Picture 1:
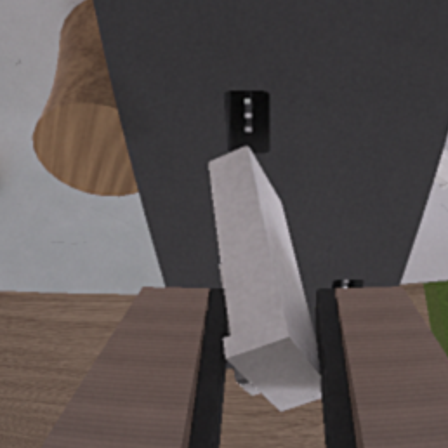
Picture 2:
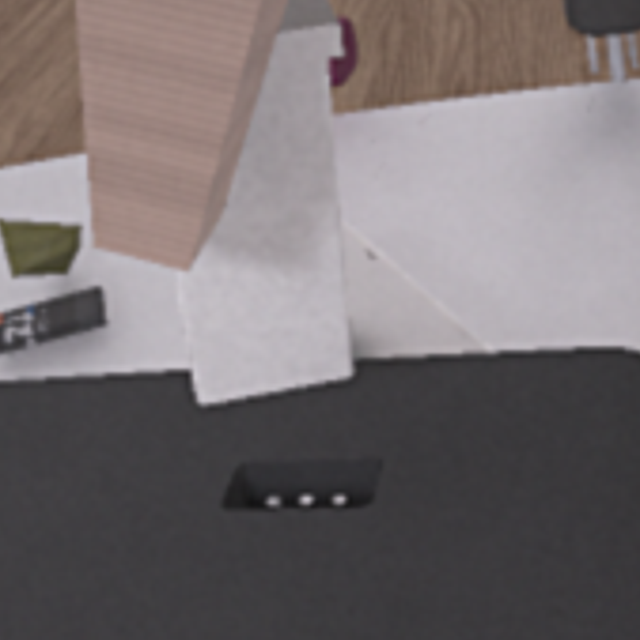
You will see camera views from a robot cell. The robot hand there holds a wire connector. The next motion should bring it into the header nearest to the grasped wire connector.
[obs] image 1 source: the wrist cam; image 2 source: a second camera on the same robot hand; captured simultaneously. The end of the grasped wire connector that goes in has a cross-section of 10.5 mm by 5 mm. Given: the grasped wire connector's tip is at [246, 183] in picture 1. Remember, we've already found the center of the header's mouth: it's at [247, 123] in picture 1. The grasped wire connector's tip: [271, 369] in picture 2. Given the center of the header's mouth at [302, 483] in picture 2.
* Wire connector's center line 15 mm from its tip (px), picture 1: [265, 281]
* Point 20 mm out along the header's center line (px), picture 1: [242, 255]
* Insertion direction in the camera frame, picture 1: [0.00, -0.70, 0.71]
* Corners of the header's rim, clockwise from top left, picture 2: [238, 462], [385, 457], [371, 507], [217, 510]
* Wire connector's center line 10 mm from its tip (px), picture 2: [254, 251]
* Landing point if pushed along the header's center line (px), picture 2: [299, 484]
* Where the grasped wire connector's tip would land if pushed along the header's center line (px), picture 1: [248, 124]

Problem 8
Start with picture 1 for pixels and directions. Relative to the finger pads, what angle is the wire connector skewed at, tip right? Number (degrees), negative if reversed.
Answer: -9.1

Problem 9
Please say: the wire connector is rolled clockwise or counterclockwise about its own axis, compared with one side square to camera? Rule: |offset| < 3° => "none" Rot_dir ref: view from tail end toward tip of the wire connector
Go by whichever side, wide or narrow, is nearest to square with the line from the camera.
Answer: Counterclockwise

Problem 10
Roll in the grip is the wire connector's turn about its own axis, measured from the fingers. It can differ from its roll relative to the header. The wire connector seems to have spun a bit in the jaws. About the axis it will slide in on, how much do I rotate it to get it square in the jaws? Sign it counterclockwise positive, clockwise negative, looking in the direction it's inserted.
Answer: -22.4°

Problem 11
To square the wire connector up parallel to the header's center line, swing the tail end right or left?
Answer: Left

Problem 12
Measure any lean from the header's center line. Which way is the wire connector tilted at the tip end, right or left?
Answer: Left

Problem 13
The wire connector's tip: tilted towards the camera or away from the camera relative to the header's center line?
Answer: Away

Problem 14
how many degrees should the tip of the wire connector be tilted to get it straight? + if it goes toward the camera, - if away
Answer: +9.3°

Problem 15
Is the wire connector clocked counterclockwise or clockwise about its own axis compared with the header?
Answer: Counterclockwise

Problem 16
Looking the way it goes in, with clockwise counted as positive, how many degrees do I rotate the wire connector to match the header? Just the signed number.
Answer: +21.7

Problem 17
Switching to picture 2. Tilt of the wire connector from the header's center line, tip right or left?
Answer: Left

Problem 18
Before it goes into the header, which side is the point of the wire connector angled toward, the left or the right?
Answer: It's angled toward the left.
